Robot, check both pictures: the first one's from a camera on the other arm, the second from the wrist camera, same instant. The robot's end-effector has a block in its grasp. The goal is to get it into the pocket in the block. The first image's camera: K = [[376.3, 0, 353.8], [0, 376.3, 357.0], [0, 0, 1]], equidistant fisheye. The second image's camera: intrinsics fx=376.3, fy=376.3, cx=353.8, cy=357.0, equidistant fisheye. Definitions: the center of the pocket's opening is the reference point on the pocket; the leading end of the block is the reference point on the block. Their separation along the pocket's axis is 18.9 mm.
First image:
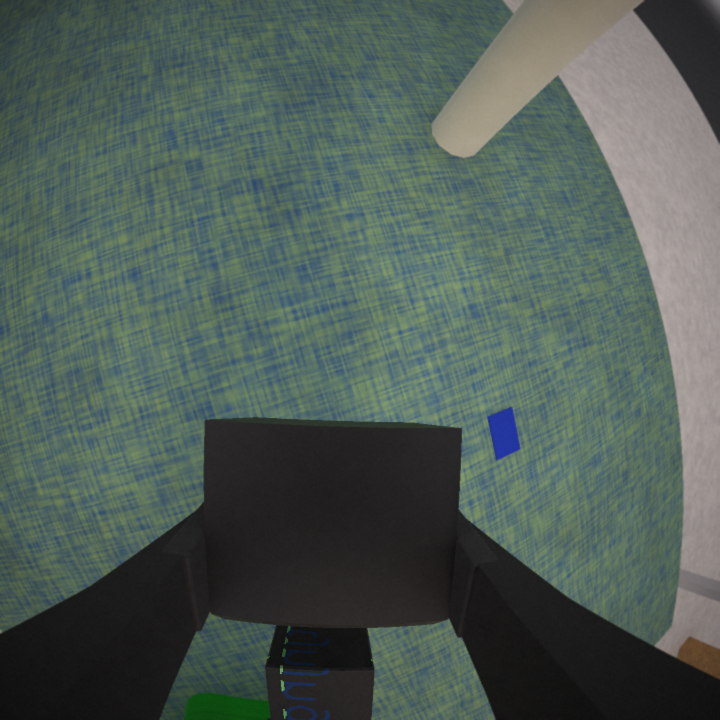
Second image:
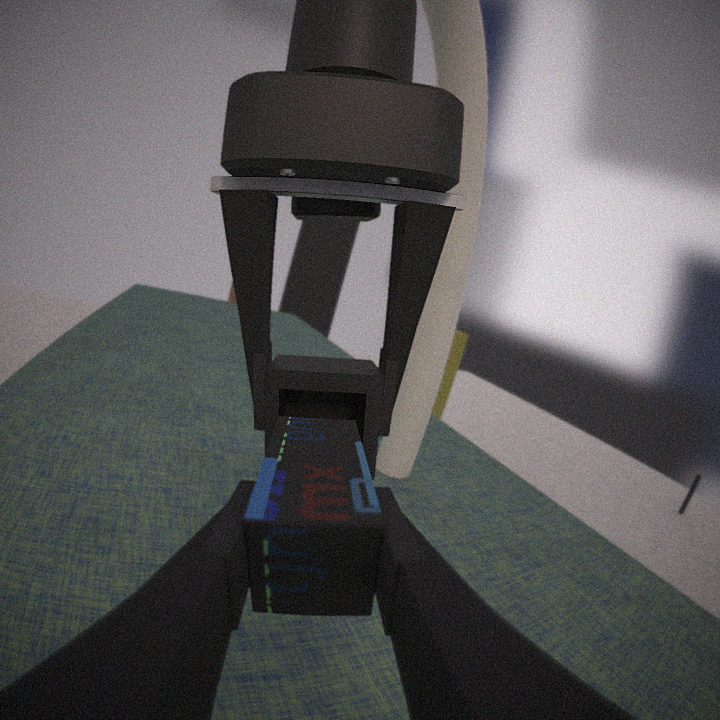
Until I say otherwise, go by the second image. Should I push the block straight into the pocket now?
Yes. It's lined up and straight, so slide it straight in.
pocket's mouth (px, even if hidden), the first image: (328, 582)
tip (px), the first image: (320, 640)
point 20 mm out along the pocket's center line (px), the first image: (327, 645)
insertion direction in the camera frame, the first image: [0.03, -0.99, 0.15]
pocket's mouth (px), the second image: (320, 432)
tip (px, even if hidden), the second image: (315, 452)
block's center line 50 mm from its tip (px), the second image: (313, 538)
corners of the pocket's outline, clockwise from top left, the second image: (279, 388), (366, 393), (360, 472), (277, 468)
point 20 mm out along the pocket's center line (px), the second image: (320, 452)
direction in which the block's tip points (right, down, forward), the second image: [-0.08, -0.15, 0.98]
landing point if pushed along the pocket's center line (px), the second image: (316, 434)
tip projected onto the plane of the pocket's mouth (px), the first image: (321, 581)

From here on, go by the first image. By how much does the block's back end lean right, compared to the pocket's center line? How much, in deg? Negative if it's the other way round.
0.4

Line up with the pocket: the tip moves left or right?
right
